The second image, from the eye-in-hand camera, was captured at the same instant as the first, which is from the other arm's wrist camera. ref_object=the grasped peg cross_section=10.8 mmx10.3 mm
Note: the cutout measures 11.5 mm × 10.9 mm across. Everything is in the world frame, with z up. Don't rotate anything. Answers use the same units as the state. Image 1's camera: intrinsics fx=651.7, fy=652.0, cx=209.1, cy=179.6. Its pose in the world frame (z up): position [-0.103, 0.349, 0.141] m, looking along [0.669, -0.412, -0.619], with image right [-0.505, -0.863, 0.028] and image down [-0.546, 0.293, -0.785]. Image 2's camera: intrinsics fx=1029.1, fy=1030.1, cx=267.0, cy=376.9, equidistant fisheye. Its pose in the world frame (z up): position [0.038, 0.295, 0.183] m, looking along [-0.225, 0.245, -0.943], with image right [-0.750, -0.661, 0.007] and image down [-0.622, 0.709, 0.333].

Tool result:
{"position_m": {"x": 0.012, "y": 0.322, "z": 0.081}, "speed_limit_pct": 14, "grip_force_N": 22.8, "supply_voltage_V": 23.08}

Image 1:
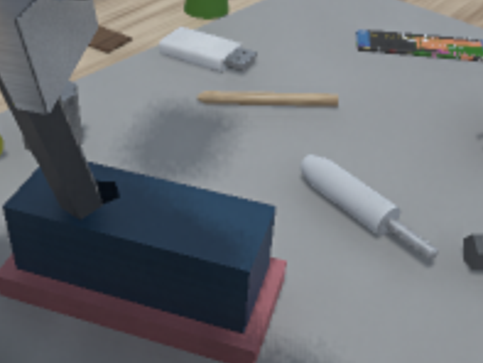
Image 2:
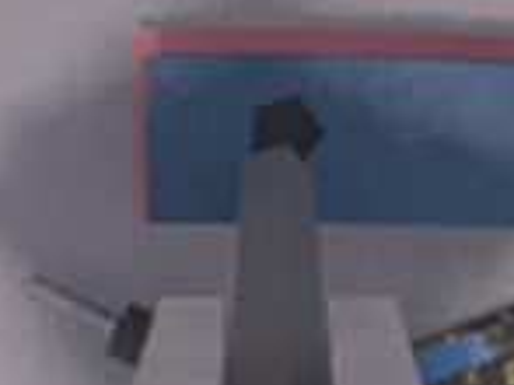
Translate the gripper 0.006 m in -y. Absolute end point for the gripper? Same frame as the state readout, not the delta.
{"x": 0.012, "y": 0.316, "z": 0.081}
